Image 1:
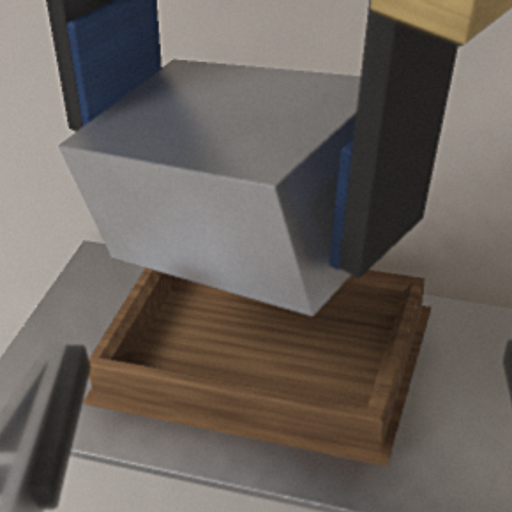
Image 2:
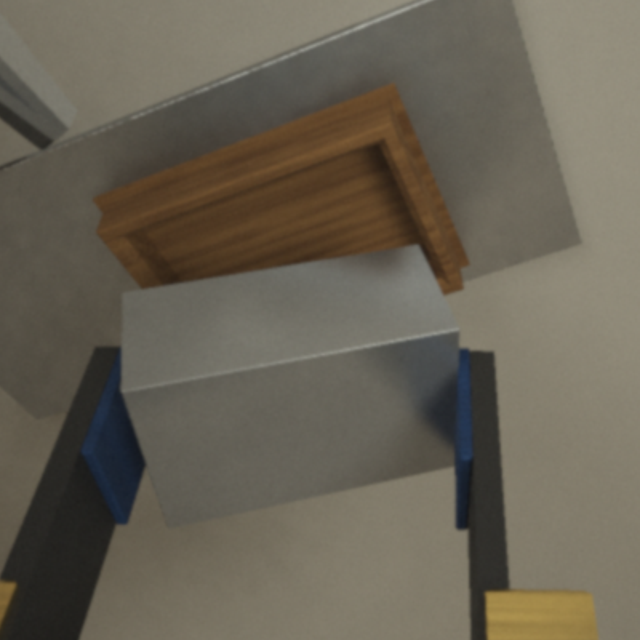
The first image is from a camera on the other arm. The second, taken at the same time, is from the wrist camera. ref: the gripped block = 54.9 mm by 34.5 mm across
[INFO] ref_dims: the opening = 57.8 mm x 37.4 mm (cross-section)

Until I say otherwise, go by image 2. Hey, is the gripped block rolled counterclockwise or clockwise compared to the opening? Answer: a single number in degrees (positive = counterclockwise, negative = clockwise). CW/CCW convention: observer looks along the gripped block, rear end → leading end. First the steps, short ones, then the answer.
Across its leading end, its midline runs from (144, 364) to (419, 314)
Matched to the opening, that would run from (163, 397) to (410, 278)
So it's rolled about 20° clockwise
Answer: -20
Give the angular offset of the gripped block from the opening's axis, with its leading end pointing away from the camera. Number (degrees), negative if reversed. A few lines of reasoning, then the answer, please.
If it were straight, the gripped block would be seen about 44° from end-on
It's seen about 39° from end-on
Its rear end leans 44 - 39 = 5° closer to the camera, so its leading end points farther from the camera
Answer: 5
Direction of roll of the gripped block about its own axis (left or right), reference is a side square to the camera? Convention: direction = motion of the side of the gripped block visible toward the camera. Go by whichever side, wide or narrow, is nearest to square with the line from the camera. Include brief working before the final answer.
Across its leading end, its midline runs from (144, 364) to (419, 314)
Square to the camera, that would run from (146, 370) to (419, 308)
So it's rolled about 3° right
Answer: right
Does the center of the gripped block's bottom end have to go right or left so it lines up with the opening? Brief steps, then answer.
Leading end at (286, 338), opening at (288, 263)
Gap along the axis ≈ 22.2 mm
Pushed straight in, it lands at (291, 268)
Its miss has a component of 3.2 px right
Scale that way ≈ 4.64 px/mm
Offset = 3.2 / 4.64 = 0.7 mm
Answer: left
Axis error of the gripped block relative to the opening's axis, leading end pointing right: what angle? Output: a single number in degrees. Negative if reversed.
-11
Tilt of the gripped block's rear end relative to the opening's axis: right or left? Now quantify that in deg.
11° right
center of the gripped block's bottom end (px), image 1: (255, 234)
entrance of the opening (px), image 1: (260, 318)
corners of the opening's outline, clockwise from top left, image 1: (172, 249), (404, 285), (367, 402), (109, 354)
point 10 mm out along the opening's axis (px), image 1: (257, 284)
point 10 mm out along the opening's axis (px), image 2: (286, 293)
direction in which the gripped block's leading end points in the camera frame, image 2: [-0.26, -0.61, 0.75]
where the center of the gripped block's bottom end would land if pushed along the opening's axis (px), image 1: (263, 314)
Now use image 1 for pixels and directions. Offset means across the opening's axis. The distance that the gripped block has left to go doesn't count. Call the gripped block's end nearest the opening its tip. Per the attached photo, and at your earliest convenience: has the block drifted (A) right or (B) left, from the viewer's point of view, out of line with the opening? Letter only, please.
A
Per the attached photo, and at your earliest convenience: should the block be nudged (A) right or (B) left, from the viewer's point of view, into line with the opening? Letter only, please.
B
